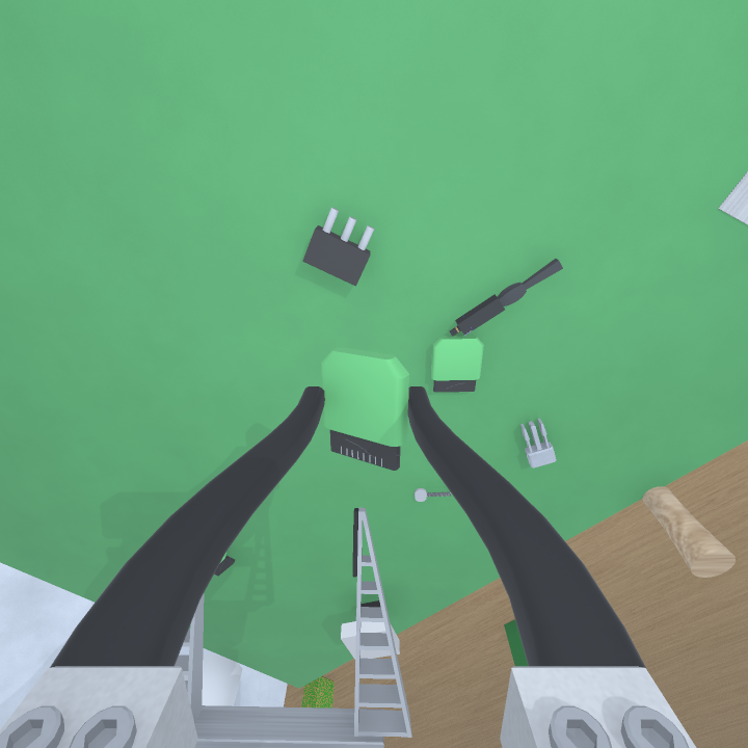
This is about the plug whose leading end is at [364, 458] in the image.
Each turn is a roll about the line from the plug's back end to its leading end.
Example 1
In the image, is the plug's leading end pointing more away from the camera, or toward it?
Away

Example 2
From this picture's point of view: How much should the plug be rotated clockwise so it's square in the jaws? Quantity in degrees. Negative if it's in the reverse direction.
-29.8

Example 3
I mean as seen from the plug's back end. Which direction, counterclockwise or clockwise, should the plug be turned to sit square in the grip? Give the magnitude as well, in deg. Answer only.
Counterclockwise, 29.8 deg

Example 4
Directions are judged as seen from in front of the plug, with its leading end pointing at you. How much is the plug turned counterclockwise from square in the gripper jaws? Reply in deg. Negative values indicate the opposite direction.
29.8
